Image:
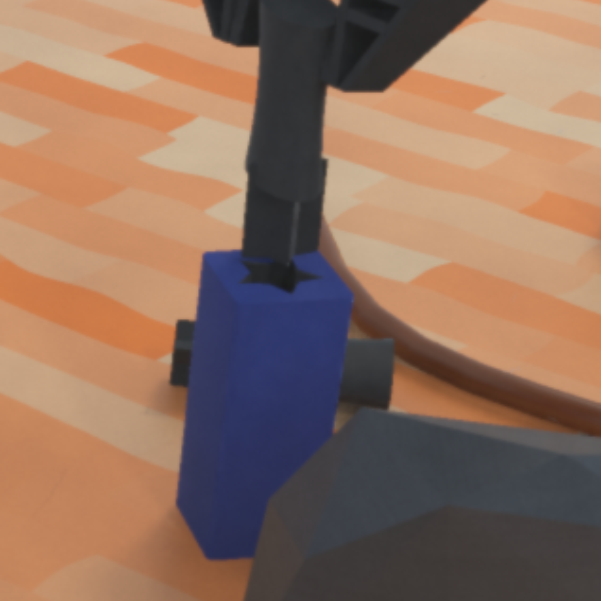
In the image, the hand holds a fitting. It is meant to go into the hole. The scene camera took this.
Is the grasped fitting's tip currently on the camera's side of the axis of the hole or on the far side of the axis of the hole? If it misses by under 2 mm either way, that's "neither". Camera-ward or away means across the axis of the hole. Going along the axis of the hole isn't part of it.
far side
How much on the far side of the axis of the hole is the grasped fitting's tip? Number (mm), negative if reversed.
4
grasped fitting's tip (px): [275, 249]
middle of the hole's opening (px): [276, 274]
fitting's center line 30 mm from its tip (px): [293, 64]
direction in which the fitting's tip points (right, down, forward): [0.02, 0.84, 0.55]
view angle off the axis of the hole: 66°
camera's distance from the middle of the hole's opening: 35.2 cm
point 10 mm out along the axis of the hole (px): [284, 214]
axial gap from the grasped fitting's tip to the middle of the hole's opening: 2 mm
